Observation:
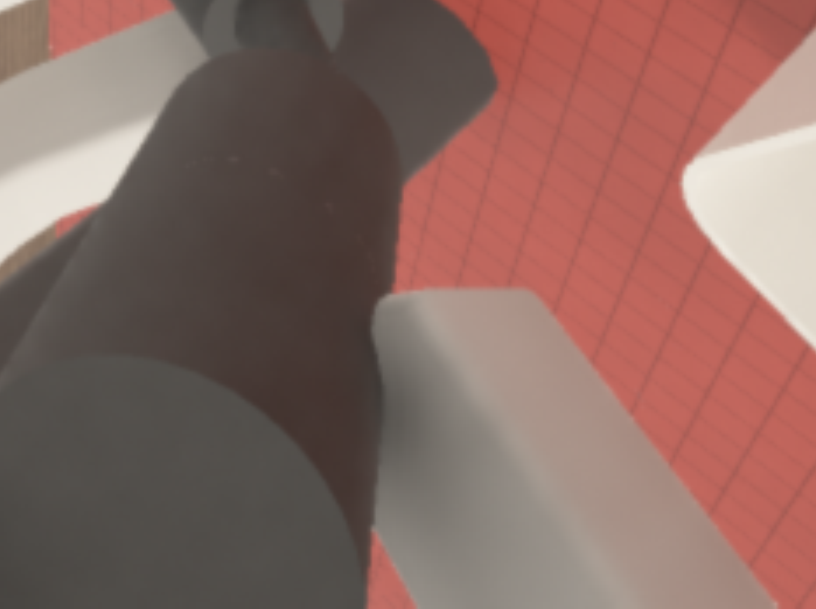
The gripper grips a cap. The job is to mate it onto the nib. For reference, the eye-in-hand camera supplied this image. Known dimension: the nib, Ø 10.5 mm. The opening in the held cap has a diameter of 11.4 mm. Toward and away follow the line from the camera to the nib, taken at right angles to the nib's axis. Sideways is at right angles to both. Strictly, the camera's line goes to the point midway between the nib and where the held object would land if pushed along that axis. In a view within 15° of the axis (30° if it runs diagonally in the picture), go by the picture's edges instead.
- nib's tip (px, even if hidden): [328, 106]
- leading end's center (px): [276, 163]
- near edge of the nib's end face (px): [317, 88]
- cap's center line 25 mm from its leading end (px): [233, 293]
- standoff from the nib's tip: 5.7 mm
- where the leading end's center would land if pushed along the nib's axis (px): [242, 108]
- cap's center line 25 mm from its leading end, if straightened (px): [475, 487]
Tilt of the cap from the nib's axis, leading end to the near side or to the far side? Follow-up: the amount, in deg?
31.4° to the far side
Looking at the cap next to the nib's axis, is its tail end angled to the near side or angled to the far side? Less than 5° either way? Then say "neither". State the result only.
near side
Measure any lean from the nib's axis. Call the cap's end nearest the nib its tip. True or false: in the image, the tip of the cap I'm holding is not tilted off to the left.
True
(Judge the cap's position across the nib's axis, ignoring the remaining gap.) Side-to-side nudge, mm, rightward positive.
4.6 mm
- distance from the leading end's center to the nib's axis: 5.5 mm
